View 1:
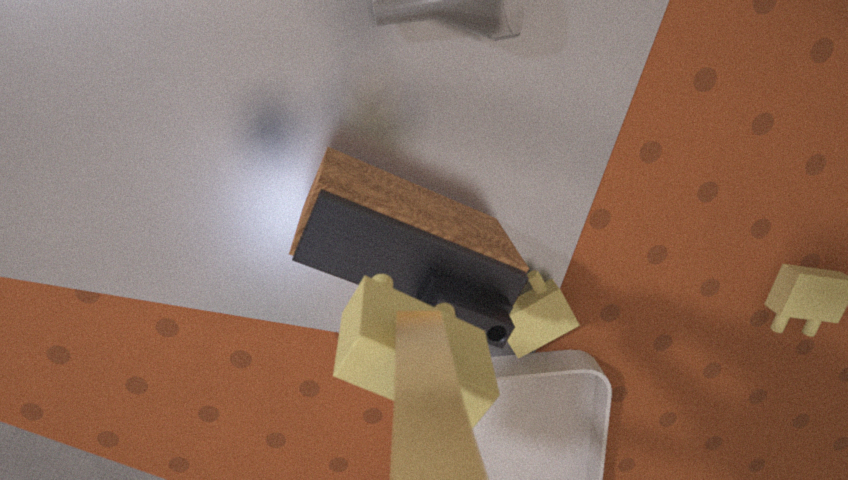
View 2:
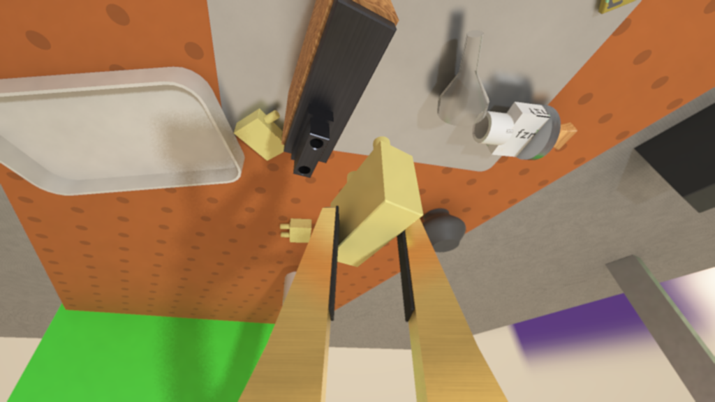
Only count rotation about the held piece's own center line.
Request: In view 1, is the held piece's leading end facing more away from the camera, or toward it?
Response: Away
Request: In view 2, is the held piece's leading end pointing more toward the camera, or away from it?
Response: Away
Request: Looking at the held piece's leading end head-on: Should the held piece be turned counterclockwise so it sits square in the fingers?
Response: No
